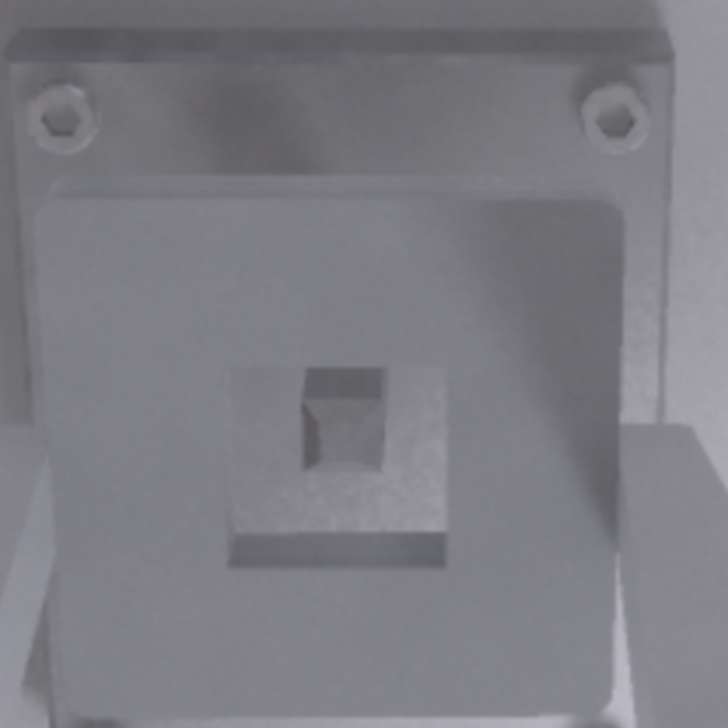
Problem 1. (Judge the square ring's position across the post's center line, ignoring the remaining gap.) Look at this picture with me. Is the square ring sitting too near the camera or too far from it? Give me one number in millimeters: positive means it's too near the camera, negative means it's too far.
+13.5 mm

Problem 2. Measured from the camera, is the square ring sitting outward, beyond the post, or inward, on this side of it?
Inward

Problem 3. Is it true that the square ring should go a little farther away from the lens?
Yes
